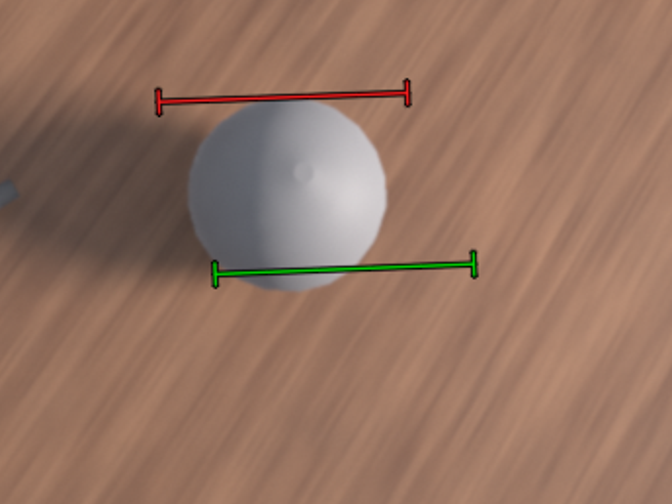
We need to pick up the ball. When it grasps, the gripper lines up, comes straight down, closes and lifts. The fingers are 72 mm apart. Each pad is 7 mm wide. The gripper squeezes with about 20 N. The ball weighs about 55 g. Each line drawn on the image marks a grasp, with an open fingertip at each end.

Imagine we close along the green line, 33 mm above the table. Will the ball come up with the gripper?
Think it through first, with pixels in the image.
Open fingertips: [215, 274] and [473, 264]
Way in: clear.
The fingers overlap it by 14 mm from their tips.
They only catch its edge, so the first finger pushes it aside.
Answer: No.
